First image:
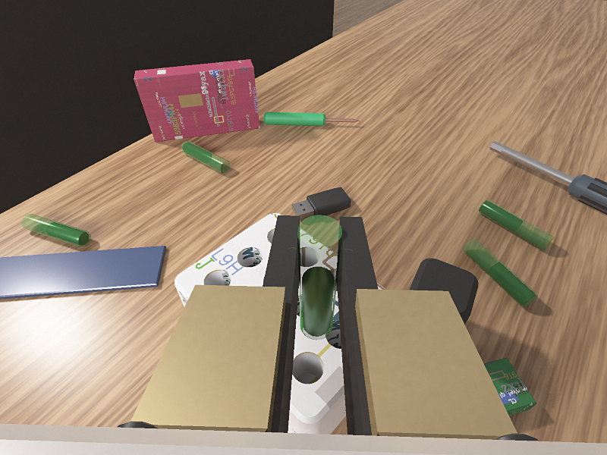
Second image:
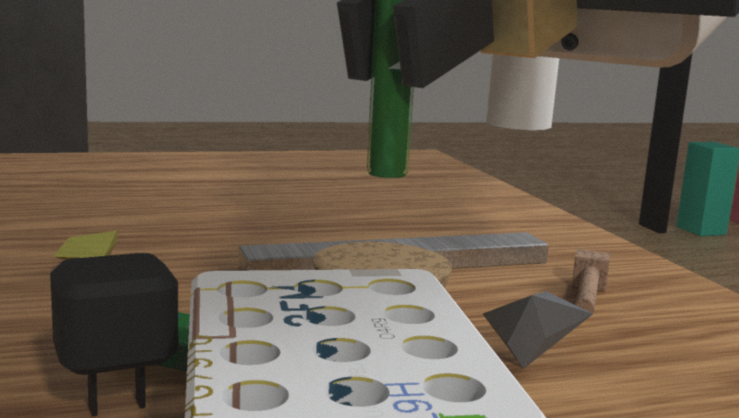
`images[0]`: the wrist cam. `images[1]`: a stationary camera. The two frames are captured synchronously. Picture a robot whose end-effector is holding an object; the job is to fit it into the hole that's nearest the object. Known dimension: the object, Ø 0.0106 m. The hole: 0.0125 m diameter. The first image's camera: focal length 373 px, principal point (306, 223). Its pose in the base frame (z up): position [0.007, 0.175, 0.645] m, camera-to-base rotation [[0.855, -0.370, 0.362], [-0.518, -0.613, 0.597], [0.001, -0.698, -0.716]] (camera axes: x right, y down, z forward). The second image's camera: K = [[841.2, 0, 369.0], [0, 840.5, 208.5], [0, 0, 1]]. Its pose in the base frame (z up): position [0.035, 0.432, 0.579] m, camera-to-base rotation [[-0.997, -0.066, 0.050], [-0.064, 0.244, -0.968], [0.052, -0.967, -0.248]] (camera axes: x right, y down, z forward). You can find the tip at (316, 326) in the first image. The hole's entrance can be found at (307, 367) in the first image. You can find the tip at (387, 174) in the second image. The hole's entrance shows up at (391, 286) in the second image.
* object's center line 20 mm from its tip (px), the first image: (317, 291)
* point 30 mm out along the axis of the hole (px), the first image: (307, 328)
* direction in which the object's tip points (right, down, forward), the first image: [0.00, 0.70, 0.72]
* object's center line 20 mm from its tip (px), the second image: (391, 94)
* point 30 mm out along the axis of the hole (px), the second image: (398, 173)
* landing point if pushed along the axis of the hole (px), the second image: (380, 285)
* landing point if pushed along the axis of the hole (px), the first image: (314, 364)
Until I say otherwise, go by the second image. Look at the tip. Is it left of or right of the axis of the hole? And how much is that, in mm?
2.9 mm left
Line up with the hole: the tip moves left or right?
right
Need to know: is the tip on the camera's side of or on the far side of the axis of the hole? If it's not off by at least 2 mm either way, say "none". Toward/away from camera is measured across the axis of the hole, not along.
none
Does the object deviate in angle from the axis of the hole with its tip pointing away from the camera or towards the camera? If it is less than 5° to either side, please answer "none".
none
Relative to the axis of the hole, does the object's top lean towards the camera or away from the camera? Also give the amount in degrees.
0°
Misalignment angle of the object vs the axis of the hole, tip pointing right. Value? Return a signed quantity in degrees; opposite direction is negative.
0
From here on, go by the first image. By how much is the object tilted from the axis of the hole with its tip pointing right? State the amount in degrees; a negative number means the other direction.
0
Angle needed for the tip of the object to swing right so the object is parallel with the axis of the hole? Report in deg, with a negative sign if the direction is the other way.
0
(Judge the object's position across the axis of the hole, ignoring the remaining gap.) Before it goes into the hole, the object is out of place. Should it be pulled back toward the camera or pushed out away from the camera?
Pulled back
